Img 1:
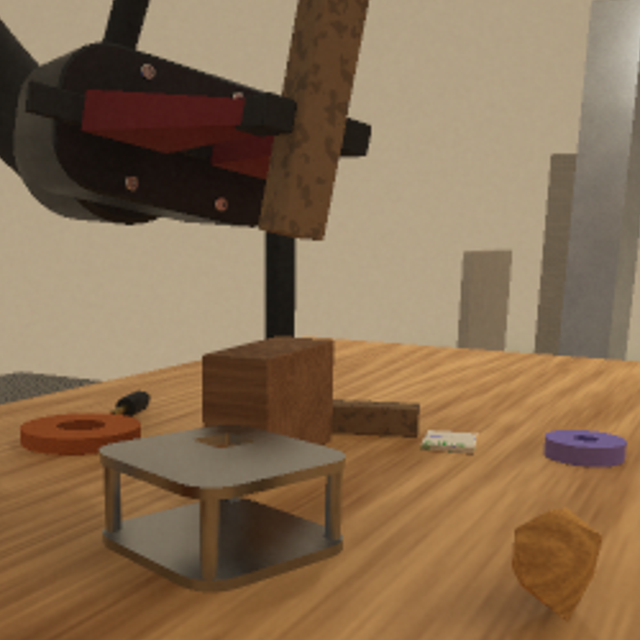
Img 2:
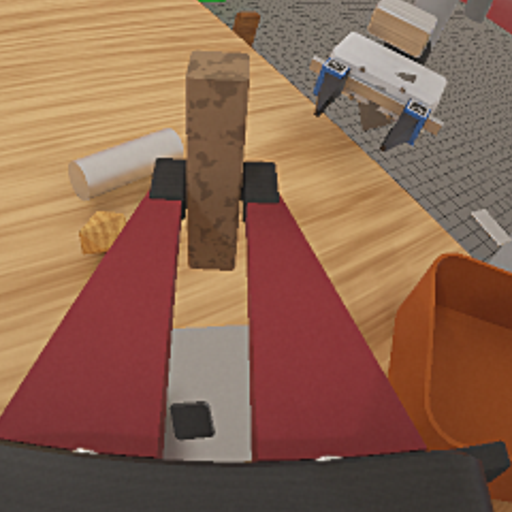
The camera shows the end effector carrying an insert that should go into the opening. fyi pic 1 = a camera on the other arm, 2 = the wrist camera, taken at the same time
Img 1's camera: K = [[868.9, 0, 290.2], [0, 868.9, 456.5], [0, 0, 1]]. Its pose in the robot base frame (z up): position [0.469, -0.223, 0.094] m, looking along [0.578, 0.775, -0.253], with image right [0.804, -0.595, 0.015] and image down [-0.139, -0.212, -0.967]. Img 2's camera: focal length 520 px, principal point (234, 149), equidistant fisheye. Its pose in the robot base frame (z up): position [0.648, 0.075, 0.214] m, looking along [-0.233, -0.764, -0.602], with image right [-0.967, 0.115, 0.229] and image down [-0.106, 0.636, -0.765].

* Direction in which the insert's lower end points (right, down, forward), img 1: [-0.19, 0.96, 0.19]
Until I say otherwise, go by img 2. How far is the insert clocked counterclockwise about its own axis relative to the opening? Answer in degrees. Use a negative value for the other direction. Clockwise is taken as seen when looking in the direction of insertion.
-15
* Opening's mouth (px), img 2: (192, 420)
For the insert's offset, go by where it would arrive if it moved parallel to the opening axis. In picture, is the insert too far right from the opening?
No
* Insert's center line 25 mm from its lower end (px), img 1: (307, 140)
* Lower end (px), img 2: (212, 252)
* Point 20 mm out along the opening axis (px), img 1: (224, 377)
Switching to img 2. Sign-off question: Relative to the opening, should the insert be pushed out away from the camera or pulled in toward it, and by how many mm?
In toward the camera, 27.3 mm
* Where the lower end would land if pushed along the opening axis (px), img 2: (181, 350)
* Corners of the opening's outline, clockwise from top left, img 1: (190, 439), (228, 432), (258, 441), (220, 448)
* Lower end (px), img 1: (290, 234)
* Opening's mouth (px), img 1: (224, 440)
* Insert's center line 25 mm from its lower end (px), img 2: (214, 191)
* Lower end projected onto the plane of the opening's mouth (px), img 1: (287, 460)
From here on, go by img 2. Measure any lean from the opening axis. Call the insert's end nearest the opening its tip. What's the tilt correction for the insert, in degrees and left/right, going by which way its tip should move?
10° left
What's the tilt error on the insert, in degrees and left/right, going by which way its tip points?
10° right
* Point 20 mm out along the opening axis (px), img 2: (202, 399)
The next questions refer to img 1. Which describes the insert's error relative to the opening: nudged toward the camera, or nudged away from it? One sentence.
It's nudged toward the camera.
